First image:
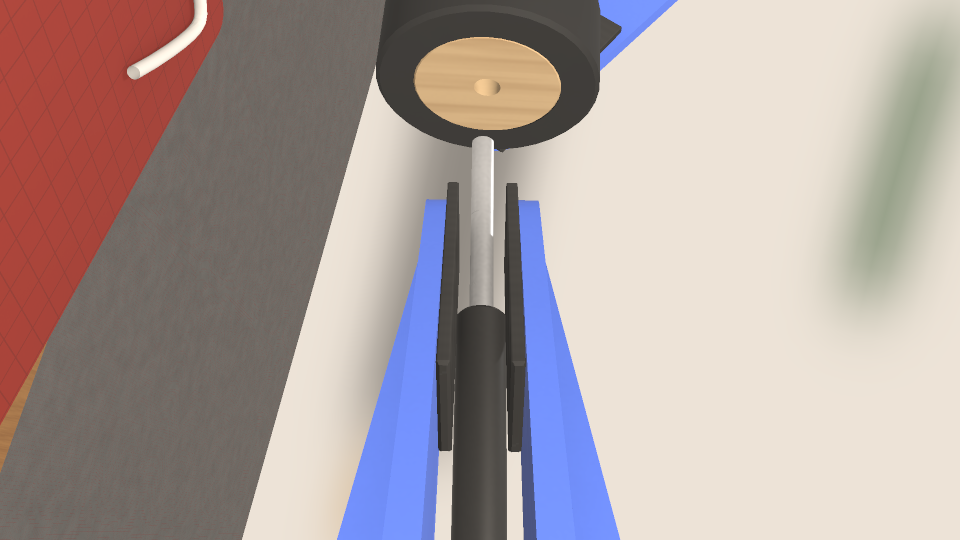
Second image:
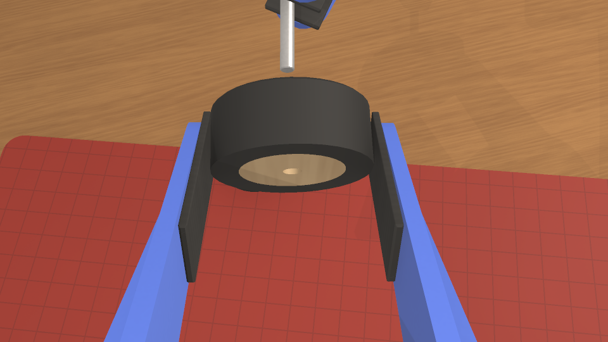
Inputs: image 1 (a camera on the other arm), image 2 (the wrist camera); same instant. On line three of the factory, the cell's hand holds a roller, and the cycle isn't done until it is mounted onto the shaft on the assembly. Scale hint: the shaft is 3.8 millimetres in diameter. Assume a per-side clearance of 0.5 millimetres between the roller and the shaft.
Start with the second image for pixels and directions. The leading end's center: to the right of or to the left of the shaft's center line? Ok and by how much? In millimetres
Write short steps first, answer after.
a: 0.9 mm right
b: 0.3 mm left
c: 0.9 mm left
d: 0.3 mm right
Leading end at (290, 110), shaft at (287, 70)
Gap along the axis ≈ 11.6 mm
Pushed straight on, it lands at (290, 69)
Its miss has a component of 3.3 px to the right
Scale that way ≈ 3.77 px/mm
Offset = 3.3 / 3.77 = 0.9 mm
So: a
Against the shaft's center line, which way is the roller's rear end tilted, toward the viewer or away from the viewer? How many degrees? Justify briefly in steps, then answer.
Leading end at (290, 110)
10 mm back along its center line: (291, 146)
If it were straight, that would be at (290, 147)
The difference has a component of 0.6 px toward the viewer
At about 1.11 px/mm, that's 0.6 / 1.11 = 0.5 mm
Its rear end leans asin(0.5 / 10) = 3° that way, so its leading end points away from the viewer
So: 3° toward
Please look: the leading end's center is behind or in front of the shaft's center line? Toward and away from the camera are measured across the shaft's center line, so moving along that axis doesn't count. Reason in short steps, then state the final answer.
The second image: leading end at (290, 110), shaft at (287, 70)
The first image: leading end at (487, 87), shaft at (483, 141)
Let g be the gap along the axis, d the offset away from the second image's camera, and s the offset to the right in the second image
s ≈ 0.9 mm
In the second image it looks 10.4 mm out along the axis: 0.91 g + 0.4 d = 10.4
In the first image it looks 0.6 mm across the axis (right is positive): -1.0 d - 0.01 s = 0.6
Solving: g = 11.7 mm, d = -0.6 mm
So: In front
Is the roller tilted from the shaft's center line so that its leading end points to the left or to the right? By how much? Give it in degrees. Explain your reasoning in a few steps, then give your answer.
Leading end at (290, 110)
10 mm back along its center line: (291, 146)
If it were straight, that would be at (290, 147)
The difference has a component of 1.3 px to the right
At about 3.91 px/mm, that's 1.3 / 3.91 = 0.3 mm
Its rear end leans asin(0.3 / 10) = 2° that way, so its leading end points to the left
So: 2° left
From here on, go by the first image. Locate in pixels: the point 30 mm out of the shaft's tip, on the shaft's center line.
(484, 16)
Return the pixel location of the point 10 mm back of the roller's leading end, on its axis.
(490, 44)
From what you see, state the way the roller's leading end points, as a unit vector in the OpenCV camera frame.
[-0.06, 0.89, -0.46]
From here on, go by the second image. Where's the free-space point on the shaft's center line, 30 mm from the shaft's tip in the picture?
(286, 180)
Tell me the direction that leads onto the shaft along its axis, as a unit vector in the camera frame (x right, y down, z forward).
[-0.01, -0.97, 0.25]
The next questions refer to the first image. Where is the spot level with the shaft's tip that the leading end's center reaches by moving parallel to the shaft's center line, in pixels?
(486, 138)
